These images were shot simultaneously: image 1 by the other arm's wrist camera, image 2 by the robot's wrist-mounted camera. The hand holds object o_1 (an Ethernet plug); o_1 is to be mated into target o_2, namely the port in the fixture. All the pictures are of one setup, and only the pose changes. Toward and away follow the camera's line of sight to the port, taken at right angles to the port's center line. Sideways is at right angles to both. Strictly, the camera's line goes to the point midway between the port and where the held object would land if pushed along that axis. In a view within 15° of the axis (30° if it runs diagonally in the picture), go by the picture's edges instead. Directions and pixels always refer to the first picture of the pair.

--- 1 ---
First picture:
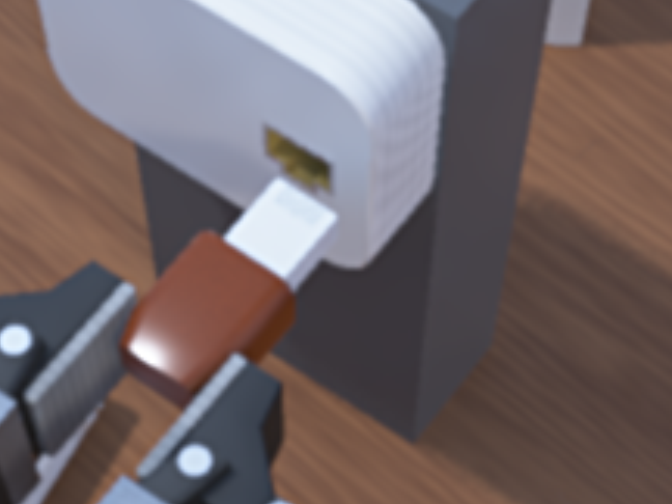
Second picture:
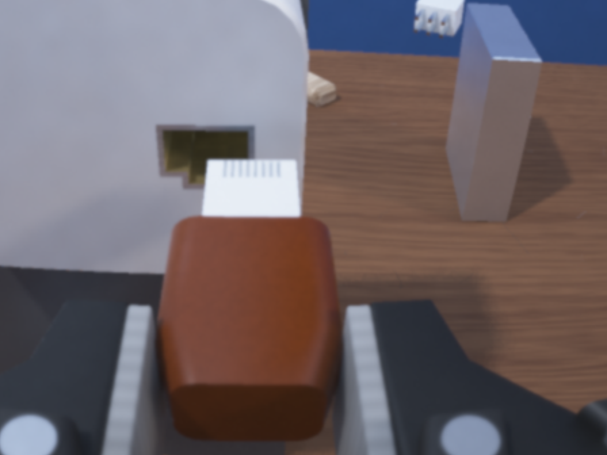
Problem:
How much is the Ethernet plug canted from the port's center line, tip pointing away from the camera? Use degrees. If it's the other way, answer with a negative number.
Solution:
-1

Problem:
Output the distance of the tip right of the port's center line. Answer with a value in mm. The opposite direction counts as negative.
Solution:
6.2
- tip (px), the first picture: (308, 208)
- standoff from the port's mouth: 6.3 mm

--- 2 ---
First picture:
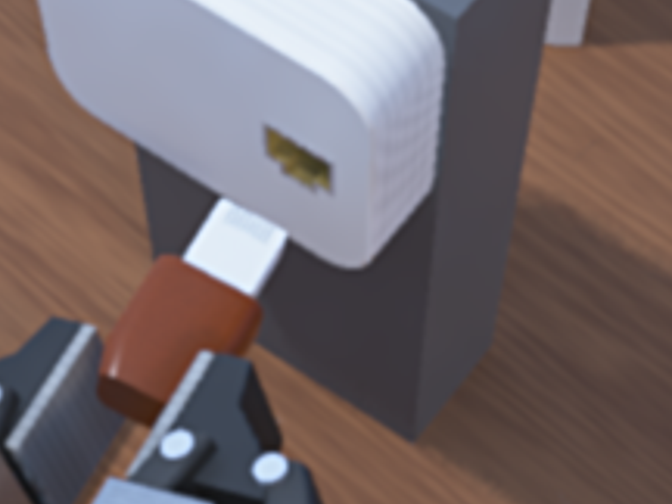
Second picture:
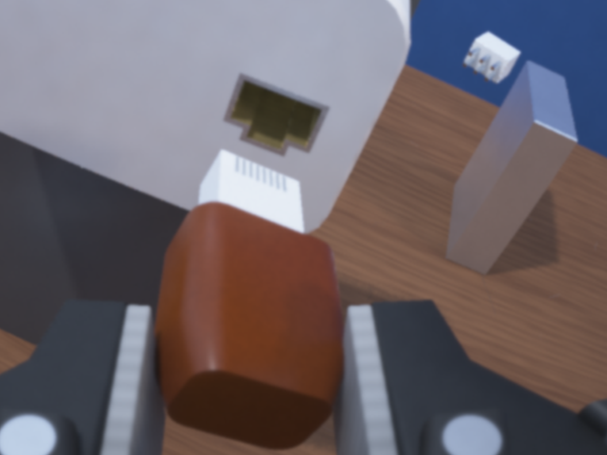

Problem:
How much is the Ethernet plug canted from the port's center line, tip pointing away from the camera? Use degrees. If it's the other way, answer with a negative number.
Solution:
9

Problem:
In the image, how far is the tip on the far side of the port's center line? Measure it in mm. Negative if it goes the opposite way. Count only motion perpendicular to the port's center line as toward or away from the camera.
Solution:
3.8
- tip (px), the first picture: (252, 226)
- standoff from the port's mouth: 12.3 mm
